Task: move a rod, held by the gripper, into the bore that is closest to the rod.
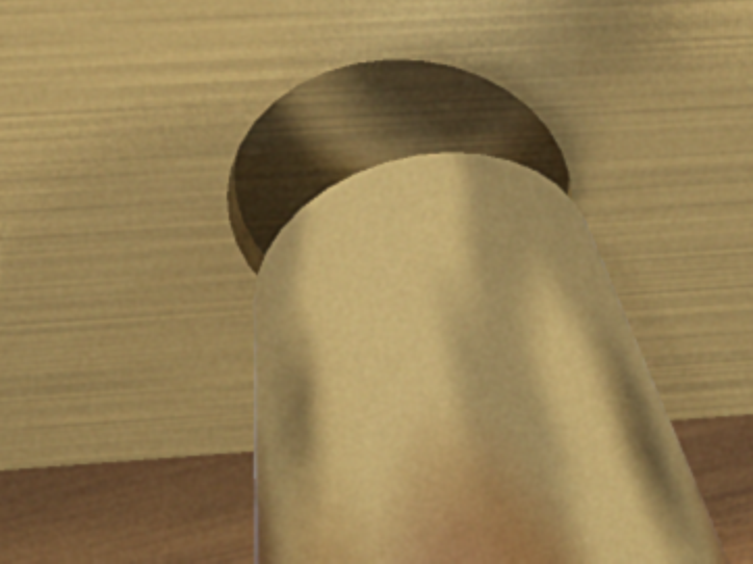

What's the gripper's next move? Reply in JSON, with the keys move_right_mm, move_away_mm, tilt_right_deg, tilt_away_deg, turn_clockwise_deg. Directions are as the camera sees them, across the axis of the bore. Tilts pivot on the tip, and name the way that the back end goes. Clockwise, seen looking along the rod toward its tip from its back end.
{"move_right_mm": -2.8, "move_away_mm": -2.5, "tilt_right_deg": -10, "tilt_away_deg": -2, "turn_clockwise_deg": 0}
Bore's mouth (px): (402, 209)
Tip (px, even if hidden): (428, 277)
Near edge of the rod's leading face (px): (437, 158)
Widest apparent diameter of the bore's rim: 344 px
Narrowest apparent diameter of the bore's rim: 278 px
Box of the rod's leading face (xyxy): [276, 158, 568, 381]
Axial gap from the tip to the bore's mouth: 7.0 mm
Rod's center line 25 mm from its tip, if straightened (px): (418, 501)
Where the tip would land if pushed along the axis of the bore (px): (430, 231)
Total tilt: 10.2°
